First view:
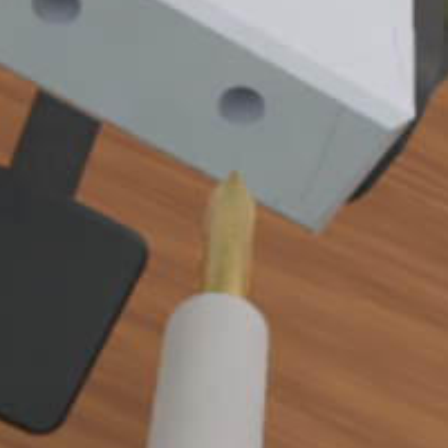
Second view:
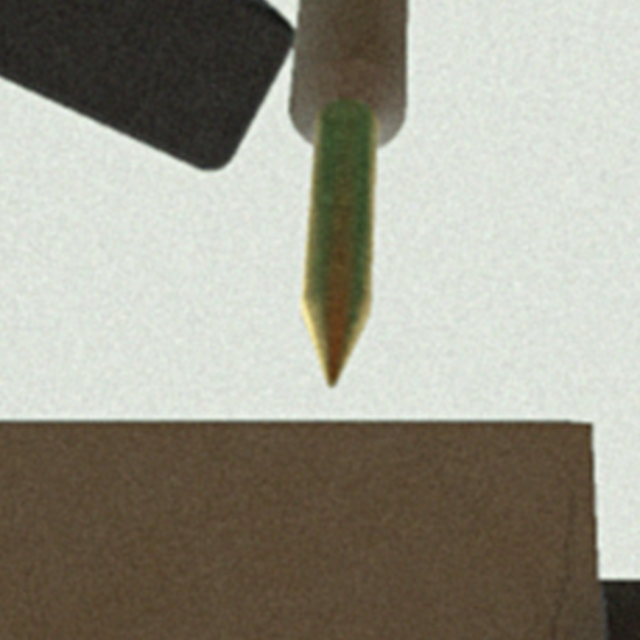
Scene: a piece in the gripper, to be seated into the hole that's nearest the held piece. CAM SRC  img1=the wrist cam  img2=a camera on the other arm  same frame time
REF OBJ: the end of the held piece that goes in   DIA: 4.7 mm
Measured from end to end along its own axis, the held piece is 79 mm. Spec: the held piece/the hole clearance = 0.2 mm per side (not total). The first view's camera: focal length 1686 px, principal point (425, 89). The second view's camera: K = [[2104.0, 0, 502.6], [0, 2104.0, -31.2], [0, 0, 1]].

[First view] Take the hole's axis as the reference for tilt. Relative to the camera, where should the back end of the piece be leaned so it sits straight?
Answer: Away from the camera

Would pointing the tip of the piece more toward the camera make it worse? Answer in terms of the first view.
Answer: No

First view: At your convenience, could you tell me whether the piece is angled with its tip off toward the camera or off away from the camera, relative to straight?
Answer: Away

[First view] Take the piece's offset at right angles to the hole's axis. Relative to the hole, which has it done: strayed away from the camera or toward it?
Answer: away

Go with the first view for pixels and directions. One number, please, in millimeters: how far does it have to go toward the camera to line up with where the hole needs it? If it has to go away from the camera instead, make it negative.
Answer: +2 mm
